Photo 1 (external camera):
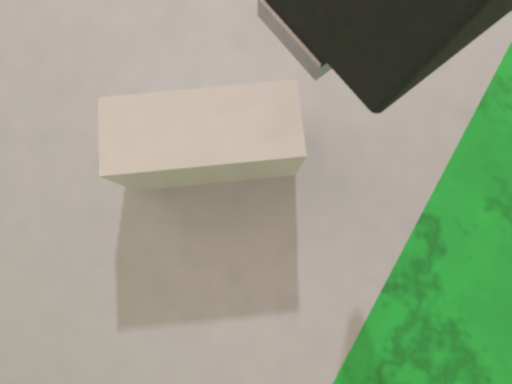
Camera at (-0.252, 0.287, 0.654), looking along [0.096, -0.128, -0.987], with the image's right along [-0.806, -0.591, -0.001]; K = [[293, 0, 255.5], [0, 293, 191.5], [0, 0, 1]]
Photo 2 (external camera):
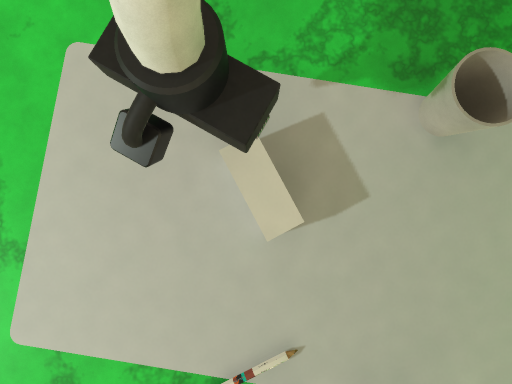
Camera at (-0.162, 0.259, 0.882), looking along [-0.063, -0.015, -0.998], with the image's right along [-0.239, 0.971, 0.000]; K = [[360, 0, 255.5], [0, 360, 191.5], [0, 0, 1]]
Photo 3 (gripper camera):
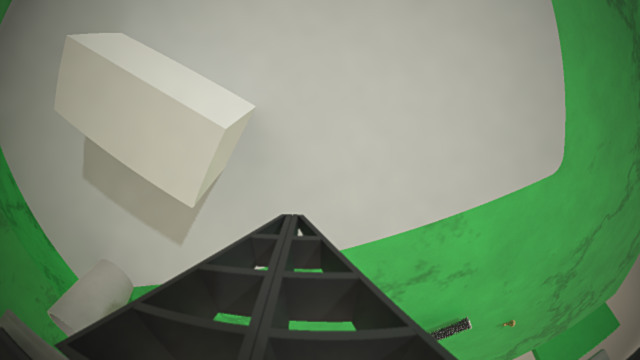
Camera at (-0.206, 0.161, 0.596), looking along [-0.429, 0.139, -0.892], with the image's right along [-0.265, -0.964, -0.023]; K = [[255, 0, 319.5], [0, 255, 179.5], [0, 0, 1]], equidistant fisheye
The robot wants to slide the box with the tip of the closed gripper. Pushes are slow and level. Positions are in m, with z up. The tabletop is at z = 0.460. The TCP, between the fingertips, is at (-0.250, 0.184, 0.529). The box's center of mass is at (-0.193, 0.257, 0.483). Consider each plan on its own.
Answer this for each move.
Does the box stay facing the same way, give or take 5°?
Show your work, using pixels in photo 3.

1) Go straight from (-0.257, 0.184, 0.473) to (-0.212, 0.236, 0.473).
Center of mass: (143, 104)
Path: (309, 169) to (194, 117)
The line of the push goes through the center of mass.
That leaves almost no lever to turn it.
Answer: Yes.

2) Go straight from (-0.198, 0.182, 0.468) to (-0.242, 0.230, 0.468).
Center of mass: (143, 104)
Path: (281, 57) to (225, 160)
Looking along the push, its line passes 0.054 m left of the center of mass.
Pushing on the left turns it clockwise.
Answer: No.

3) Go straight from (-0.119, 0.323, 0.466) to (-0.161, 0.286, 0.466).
Center of mass: (143, 104)
Path: (72, 44) to (115, 70)
The line of the push goes through the center of mass.
That leaves almost no lever to turn it.
Answer: Yes.
